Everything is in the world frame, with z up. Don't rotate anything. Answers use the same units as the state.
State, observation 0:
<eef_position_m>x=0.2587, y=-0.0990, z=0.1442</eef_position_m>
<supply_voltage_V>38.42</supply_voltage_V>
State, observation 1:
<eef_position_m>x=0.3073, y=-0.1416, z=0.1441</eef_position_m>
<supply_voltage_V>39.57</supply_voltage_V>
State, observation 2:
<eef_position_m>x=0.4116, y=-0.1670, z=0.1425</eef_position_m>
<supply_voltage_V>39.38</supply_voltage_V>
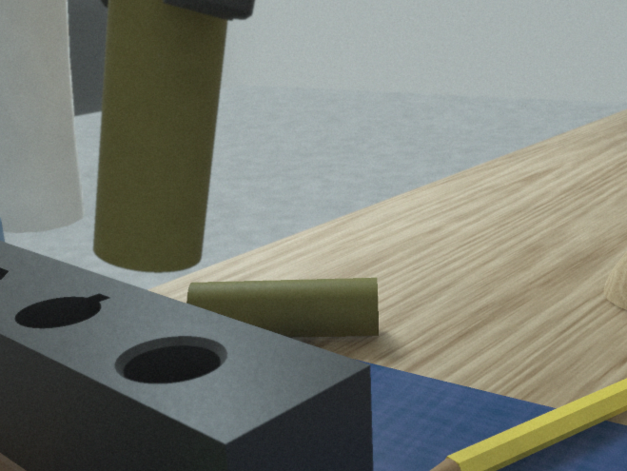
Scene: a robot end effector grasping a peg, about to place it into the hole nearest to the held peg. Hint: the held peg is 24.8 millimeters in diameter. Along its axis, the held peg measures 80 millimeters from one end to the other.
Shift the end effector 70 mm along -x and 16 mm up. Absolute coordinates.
x=0.3416, y=-0.1670, z=0.1585

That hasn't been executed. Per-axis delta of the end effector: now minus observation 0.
x=0.1529, y=-0.0680, z=-0.0017

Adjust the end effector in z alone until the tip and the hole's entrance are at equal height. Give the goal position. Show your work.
Now at x=0.4116, y=-0.1670, z=0.1425
Move by x=0.0000, y=0.0000, z=-0.0346
x: 0.4116 + 0.0000 = 0.4116
y: -0.1670 + 0.0000 = -0.1670
z: 0.1425 - 0.0346 = 0.1079
=> x=0.4116, y=-0.1670, z=0.1079

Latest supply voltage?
39.38 V
